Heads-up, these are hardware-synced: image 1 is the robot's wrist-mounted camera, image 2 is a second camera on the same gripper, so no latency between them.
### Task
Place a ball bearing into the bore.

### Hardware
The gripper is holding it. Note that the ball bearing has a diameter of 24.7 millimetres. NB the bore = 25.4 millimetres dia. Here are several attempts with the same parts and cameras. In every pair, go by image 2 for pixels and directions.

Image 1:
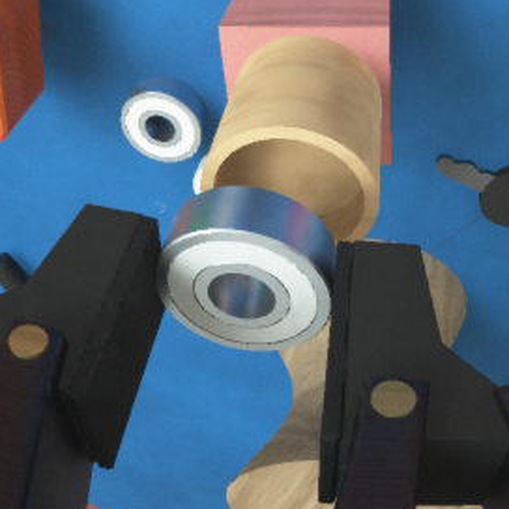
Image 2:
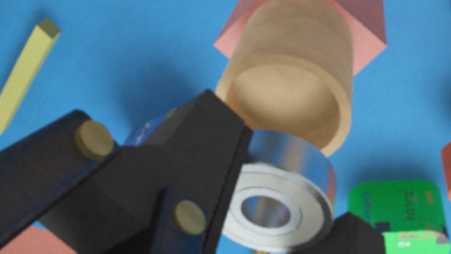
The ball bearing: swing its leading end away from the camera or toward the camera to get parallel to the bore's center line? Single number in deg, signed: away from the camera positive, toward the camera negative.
+2

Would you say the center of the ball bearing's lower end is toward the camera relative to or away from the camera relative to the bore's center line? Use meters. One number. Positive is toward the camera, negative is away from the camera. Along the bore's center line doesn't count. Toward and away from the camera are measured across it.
-0.004
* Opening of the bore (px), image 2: (281, 114)

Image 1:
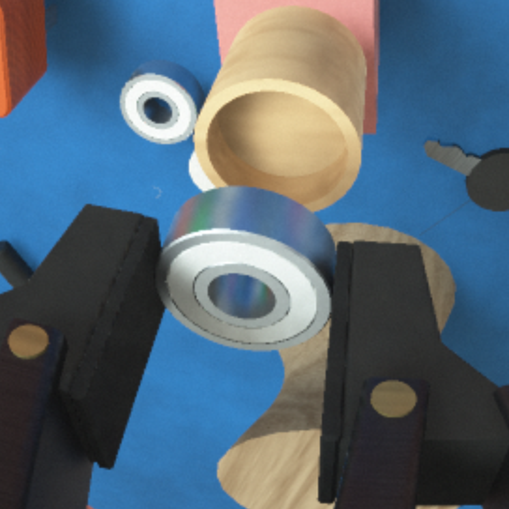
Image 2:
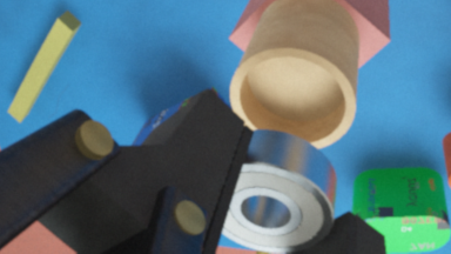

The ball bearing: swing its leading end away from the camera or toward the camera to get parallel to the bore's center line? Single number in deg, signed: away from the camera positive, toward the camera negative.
0

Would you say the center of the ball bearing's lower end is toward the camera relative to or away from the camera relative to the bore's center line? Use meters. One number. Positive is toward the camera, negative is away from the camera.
0.000
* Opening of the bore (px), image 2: (291, 103)
